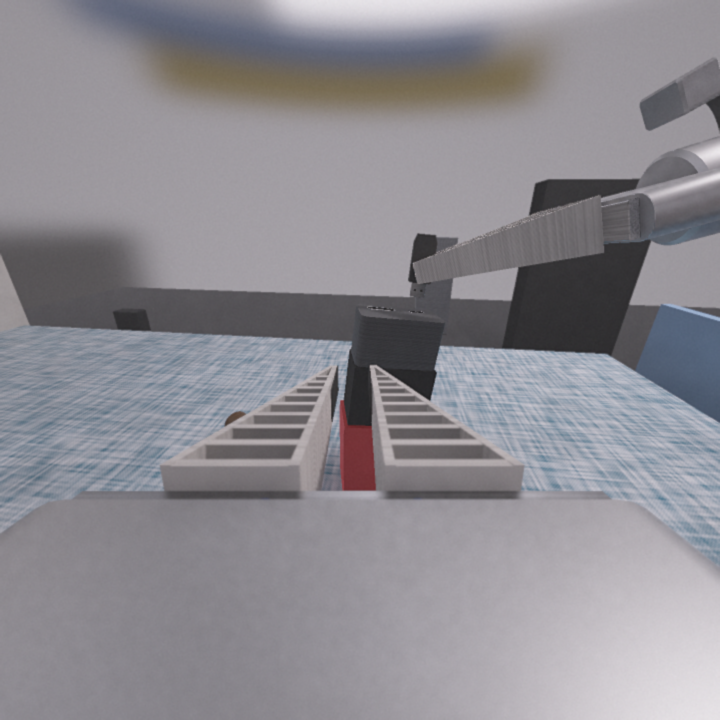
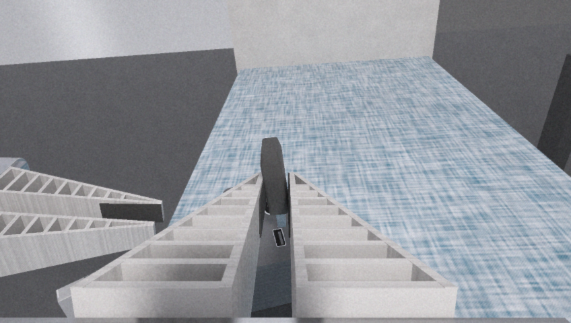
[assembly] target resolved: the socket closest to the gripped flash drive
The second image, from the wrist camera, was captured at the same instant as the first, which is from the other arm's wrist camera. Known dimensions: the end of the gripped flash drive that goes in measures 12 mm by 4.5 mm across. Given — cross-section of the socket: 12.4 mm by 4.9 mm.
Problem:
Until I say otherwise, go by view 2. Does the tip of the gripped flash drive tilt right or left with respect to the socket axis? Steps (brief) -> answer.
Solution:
Tip at (281, 219)
30 mm back along its center line: (274, 177)
If it were straight, that would be at (278, 178)
The difference has a component of 3.5 px left
At about 1.98 px/mm, that's 3.5 / 1.98 = 1.8 mm
Its rear end leans asin(1.8 / 30) = 3° that way, so its tip points right
Answer: right
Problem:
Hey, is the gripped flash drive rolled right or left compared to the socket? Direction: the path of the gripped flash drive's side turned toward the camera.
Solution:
left
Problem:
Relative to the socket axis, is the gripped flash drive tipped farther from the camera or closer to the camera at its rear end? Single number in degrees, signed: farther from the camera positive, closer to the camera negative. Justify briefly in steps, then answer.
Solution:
Tip at (281, 219)
30 mm back along its center line: (274, 177)
If it were straight, that would be at (278, 178)
The difference has a component of 1.6 px farther from the camera
At about 1.27 px/mm, that's 1.6 / 1.27 = 1.3 mm
Its rear end leans asin(1.3 / 30) = 2° that way, so its tip points closer to the camera
Answer: +2
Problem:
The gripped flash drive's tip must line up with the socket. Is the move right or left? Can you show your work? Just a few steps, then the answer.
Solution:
Tip at (281, 219), socket at (279, 237)
Gap along the axis ≈ 12.6 mm
Pushed straight in, it lands at (283, 234)
Its miss has a component of 4.3 px right
Scale that way ≈ 1.75 px/mm
Offset = 4.3 / 1.75 = 2.5 mm
Answer: left
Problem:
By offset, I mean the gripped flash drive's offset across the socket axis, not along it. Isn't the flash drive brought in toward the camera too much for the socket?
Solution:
No
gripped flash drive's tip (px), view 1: (416, 296)
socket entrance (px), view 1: (416, 312)
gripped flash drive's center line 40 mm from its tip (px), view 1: (424, 246)
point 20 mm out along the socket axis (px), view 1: (420, 288)
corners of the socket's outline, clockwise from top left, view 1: (408, 310), (422, 311), (424, 313), (410, 312)
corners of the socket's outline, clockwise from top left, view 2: (272, 230), (281, 228), (285, 244), (277, 246)
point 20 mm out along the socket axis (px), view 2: (276, 212)
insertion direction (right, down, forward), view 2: [0.06, 0.80, 0.60]
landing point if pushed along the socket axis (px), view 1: (414, 311)
